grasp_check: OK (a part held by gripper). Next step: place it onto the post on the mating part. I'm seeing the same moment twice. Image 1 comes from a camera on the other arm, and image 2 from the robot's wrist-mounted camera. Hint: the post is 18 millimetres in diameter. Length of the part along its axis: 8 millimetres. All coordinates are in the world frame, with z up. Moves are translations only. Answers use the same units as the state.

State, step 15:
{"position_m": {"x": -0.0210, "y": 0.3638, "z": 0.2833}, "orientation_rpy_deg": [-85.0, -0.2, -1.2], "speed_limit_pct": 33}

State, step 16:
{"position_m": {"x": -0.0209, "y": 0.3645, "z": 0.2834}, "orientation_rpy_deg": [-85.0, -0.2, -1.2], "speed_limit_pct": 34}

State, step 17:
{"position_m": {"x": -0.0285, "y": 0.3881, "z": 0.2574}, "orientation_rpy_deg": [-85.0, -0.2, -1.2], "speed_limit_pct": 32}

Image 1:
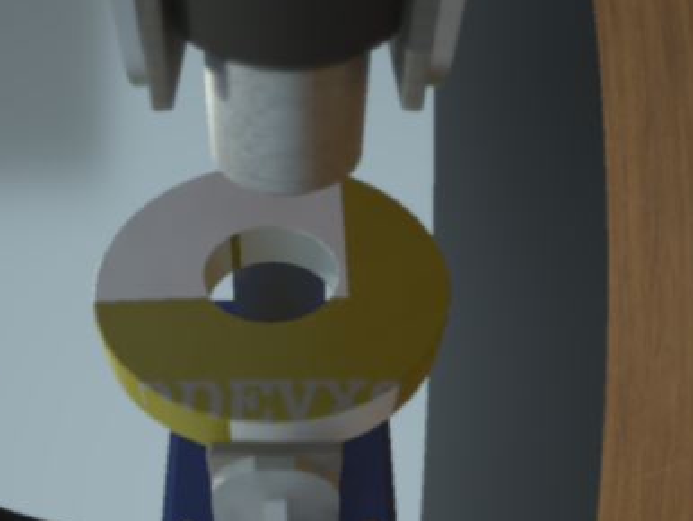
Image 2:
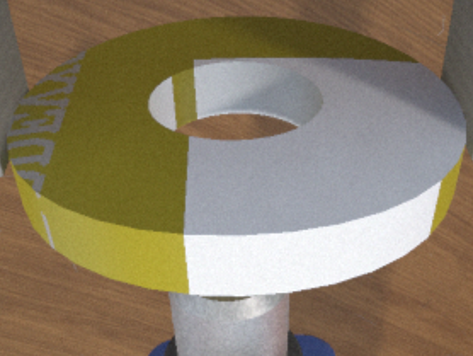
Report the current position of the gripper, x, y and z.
{"x": -0.0285, "y": 0.3881, "z": 0.2574}

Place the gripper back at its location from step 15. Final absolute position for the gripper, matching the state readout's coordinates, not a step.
{"x": -0.0210, "y": 0.3638, "z": 0.2833}
